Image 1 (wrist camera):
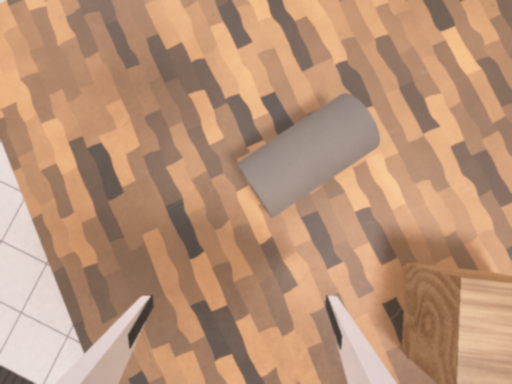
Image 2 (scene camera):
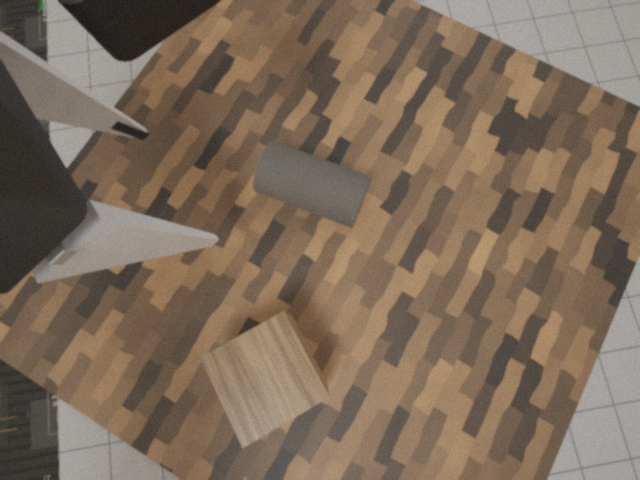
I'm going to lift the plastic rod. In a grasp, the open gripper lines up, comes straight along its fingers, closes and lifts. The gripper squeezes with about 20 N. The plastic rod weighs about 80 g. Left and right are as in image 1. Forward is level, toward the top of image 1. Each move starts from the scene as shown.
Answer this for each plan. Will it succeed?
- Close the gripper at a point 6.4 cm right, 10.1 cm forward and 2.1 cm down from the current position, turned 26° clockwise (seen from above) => No.
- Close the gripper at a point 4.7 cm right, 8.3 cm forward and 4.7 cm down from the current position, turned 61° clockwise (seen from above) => Yes.
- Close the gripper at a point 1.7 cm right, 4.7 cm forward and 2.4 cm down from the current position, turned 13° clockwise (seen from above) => No.
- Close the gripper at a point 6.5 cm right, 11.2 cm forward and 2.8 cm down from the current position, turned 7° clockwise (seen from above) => No.
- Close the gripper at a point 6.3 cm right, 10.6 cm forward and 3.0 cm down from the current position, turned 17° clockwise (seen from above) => No.
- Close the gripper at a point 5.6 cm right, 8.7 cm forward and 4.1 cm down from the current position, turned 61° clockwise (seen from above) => Yes.
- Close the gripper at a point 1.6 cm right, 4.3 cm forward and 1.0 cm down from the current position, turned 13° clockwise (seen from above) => No.
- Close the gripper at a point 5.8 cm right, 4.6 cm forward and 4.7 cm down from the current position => No.
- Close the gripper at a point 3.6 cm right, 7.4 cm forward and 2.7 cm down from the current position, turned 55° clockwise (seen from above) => Yes.
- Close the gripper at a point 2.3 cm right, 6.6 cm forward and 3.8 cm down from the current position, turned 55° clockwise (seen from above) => Yes.
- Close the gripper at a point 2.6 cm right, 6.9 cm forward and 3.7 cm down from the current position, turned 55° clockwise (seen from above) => Yes.
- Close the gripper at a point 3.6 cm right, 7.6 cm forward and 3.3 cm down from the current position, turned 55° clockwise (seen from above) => Yes.
